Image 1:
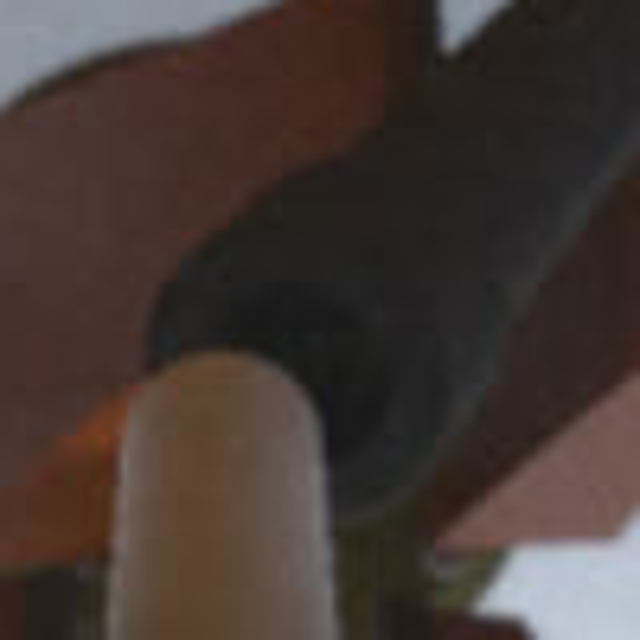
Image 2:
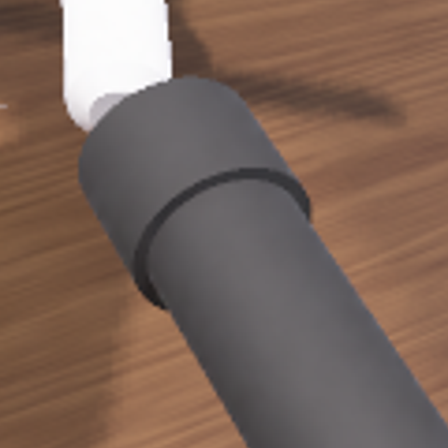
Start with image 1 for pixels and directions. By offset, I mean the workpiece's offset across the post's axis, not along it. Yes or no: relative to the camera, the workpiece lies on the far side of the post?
No
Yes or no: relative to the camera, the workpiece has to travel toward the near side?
No
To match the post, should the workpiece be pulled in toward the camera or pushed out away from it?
Pushed out
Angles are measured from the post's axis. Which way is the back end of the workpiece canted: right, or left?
It's canted right.
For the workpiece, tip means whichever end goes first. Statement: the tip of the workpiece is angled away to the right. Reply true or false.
false
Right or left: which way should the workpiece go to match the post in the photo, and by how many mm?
Left, 3.0 mm
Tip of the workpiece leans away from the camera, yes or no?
No
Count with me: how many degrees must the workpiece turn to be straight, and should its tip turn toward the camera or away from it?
2 degrees, away from the camera.
